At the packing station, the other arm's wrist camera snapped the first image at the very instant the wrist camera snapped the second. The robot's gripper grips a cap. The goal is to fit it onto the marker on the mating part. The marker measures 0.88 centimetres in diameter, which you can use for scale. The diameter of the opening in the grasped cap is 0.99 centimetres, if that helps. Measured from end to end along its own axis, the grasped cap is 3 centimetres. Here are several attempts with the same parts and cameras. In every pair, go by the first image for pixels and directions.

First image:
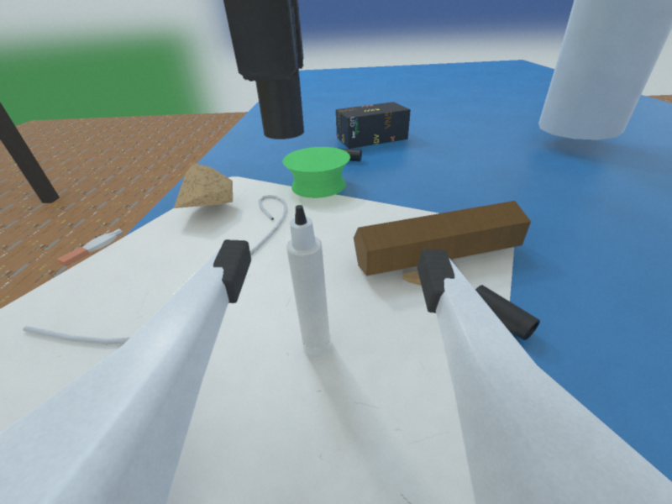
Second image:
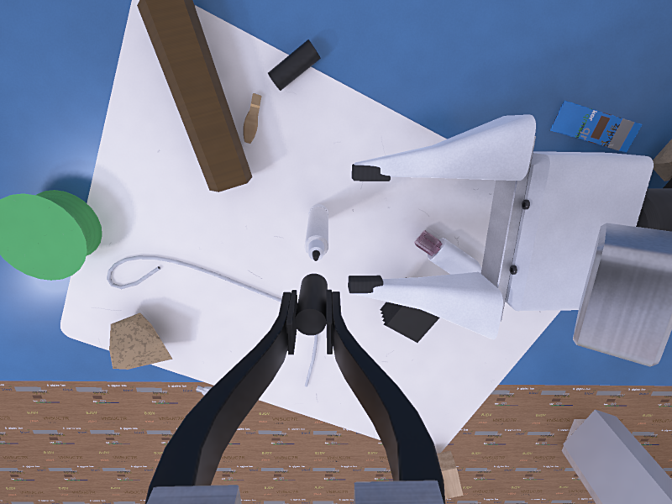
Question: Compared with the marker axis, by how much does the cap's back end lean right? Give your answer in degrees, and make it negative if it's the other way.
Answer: 1
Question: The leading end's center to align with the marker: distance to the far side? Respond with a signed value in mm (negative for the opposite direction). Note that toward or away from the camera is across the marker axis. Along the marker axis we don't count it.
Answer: 0
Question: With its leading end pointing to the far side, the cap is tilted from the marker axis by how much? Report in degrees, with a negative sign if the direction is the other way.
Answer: -1
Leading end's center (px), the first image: x=284, y=133
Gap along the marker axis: 25 mm

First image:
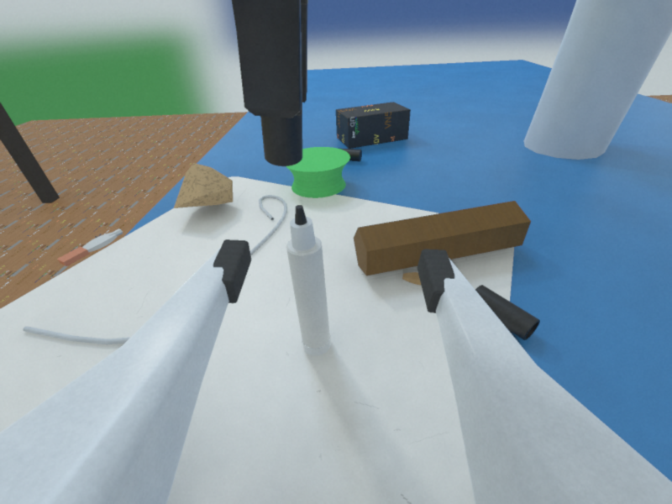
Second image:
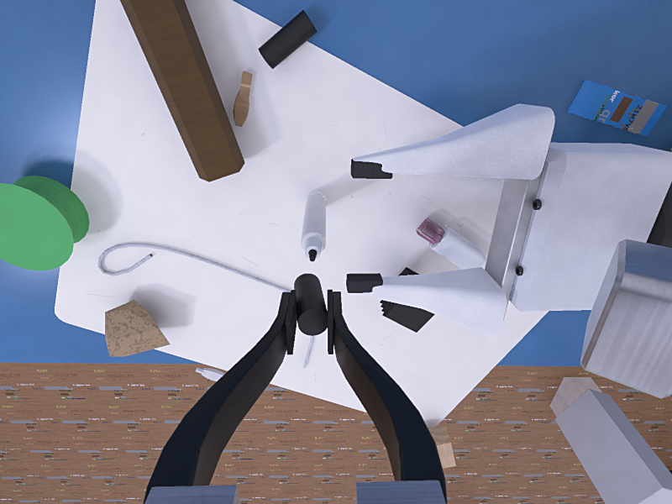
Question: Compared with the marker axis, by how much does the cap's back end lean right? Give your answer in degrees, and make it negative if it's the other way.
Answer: 5
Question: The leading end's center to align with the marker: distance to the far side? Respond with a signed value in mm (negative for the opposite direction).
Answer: -2
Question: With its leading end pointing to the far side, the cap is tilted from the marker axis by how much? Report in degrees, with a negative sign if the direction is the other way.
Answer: 8
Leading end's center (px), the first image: x=283, y=157
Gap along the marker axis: 17 mm

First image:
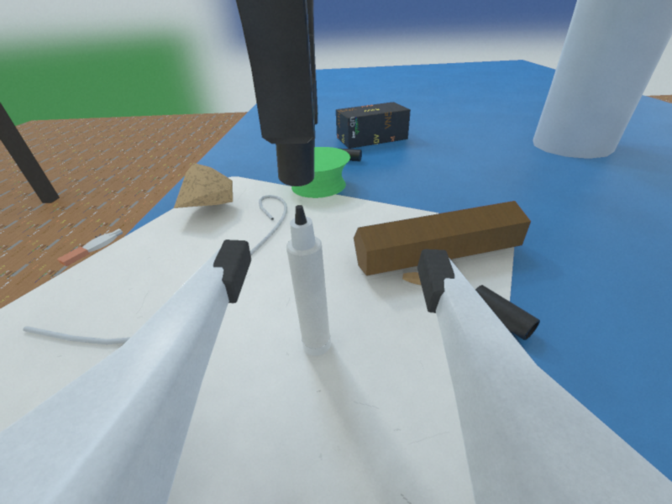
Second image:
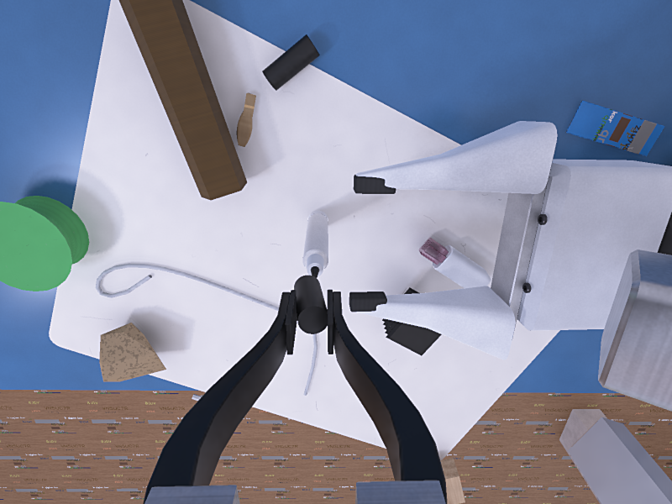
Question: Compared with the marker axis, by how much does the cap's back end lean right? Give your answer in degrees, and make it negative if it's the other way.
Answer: 5
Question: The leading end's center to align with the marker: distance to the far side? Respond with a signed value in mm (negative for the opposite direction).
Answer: -3
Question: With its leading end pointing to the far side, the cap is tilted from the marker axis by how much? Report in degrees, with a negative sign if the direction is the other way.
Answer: 8
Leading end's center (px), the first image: x=296, y=177
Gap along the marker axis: 9 mm

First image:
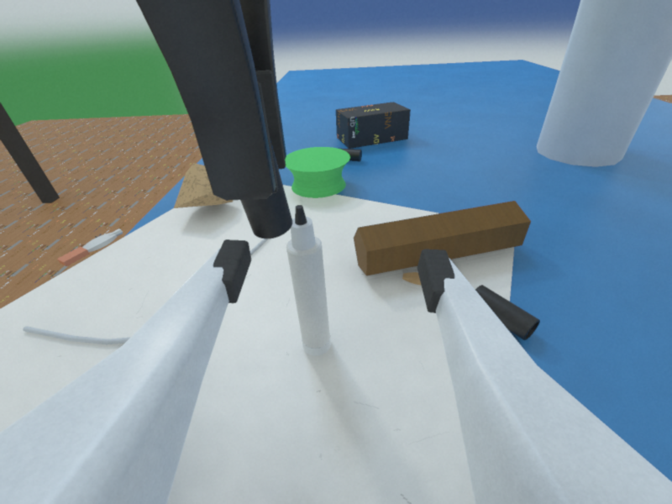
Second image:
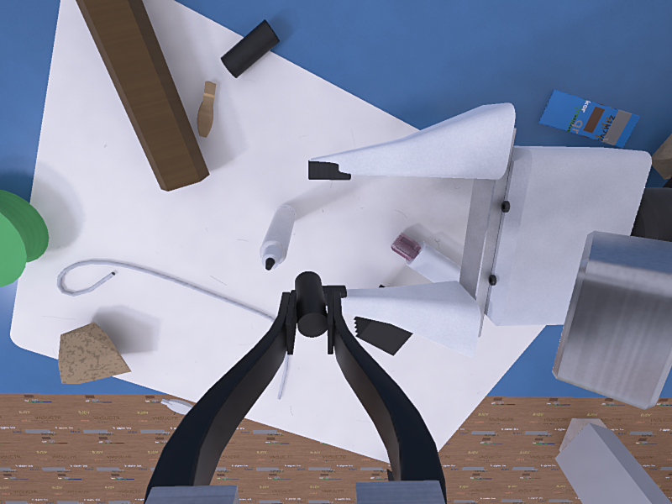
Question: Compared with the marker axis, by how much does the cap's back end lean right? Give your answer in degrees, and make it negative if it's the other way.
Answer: -6
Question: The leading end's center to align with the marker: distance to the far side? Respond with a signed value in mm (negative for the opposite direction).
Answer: 16
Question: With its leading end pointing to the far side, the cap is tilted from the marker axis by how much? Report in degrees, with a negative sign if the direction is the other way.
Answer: 5
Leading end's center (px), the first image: x=272, y=226
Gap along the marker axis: 4 mm
